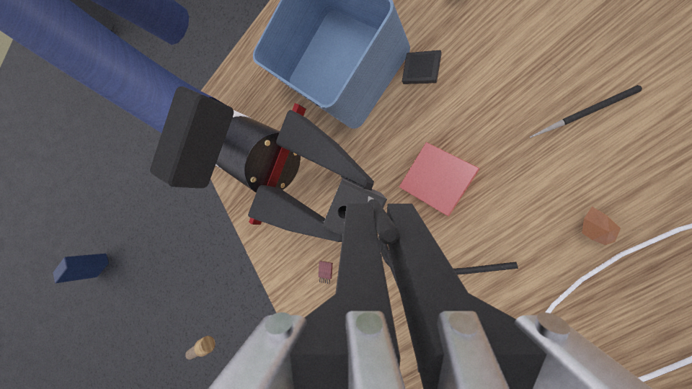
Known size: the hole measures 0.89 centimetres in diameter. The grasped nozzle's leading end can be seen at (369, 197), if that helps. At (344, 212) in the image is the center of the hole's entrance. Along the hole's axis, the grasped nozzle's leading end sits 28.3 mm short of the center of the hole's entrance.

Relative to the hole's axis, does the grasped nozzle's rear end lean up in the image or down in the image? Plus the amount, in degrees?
0°

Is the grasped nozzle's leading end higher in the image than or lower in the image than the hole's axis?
higher

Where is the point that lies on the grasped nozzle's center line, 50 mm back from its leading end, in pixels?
(378, 215)

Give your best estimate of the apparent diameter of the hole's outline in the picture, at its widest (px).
13 px

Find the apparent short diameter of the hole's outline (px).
13 px

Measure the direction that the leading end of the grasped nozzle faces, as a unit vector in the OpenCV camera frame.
[0.00, -0.13, 0.99]

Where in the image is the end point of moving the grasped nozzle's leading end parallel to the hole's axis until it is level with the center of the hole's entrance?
(365, 191)

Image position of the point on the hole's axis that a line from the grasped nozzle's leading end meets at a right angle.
(343, 222)
